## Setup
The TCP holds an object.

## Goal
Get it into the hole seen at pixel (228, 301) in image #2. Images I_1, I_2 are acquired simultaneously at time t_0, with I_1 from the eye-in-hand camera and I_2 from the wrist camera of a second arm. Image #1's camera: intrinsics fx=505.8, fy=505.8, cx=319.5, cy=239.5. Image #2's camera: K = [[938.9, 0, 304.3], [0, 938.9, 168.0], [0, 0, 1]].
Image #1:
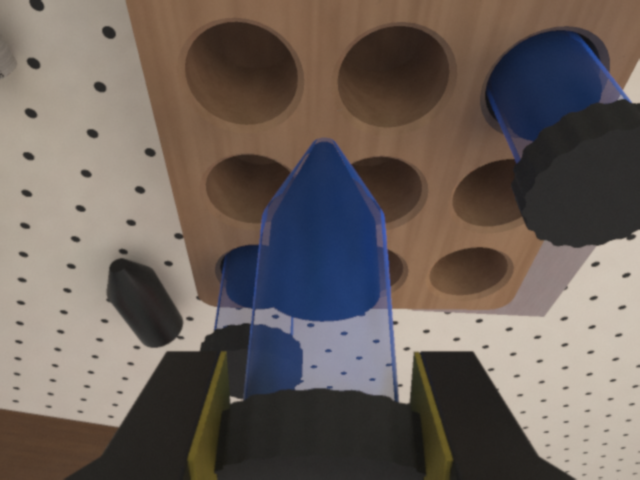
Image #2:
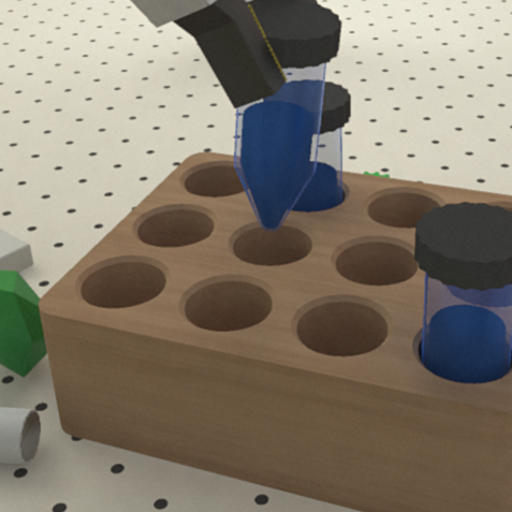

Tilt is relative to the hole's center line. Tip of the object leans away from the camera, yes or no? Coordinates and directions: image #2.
Yes
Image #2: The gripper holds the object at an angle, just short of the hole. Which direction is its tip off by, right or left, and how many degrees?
Left, 6 degrees
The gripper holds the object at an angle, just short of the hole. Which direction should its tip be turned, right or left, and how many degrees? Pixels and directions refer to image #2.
Right, 6 degrees
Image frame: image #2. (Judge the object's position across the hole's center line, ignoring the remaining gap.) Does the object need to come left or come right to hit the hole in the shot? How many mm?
Left, 15.6 mm
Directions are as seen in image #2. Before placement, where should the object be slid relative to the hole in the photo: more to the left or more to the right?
It should be slid more to the left.
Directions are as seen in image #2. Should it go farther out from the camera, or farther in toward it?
Farther in toward the camera, 16.7 mm.
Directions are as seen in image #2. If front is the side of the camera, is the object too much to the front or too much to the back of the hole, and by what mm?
Too much to the back, 16.7 mm.
